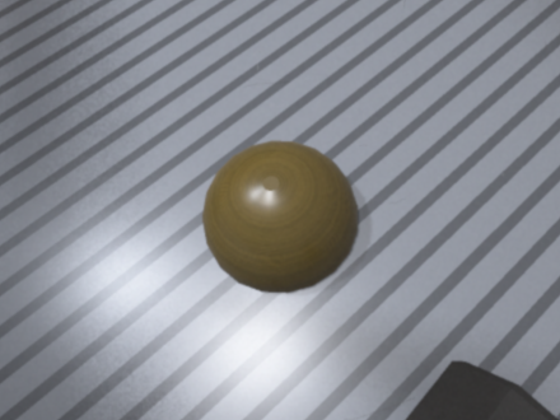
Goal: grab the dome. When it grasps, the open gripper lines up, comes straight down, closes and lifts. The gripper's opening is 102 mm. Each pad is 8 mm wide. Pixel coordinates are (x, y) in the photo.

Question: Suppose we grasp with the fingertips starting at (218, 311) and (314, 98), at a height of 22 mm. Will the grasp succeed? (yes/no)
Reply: no
